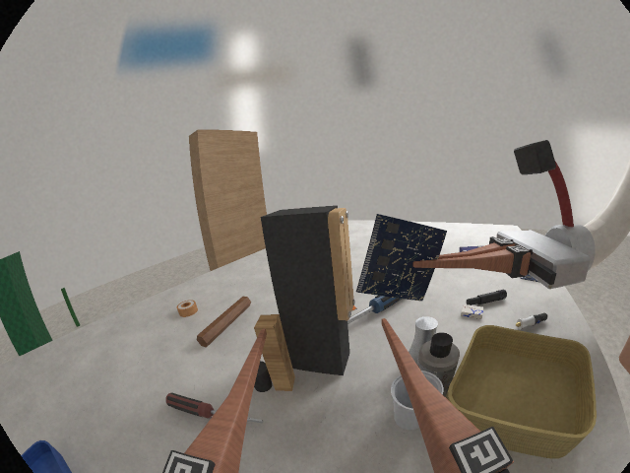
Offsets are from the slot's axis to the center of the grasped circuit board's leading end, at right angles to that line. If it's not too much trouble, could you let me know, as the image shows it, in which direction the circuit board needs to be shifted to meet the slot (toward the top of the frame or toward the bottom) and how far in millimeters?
Toward the bottom of the frame, 7.9 mm
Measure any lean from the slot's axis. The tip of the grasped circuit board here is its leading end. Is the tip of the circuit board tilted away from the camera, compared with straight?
No
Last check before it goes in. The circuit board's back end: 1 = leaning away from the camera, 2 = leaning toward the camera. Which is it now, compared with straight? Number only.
1
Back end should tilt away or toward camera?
toward
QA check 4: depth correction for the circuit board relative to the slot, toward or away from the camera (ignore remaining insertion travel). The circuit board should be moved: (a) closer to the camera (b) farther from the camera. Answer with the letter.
a
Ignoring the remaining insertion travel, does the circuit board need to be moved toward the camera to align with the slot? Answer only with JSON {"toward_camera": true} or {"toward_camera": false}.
{"toward_camera": true}
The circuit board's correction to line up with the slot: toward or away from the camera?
Toward
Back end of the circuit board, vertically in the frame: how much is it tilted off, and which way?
11°, down
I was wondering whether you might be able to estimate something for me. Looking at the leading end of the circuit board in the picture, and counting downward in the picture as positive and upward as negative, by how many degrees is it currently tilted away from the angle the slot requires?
-11°
